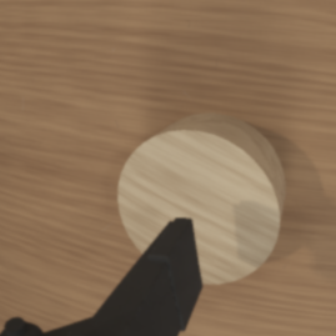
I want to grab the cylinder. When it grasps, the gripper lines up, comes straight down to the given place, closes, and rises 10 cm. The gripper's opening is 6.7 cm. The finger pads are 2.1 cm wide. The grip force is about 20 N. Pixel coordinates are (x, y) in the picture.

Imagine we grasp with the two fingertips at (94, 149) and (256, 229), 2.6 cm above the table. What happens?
A finger hits the cylinder on the way in.
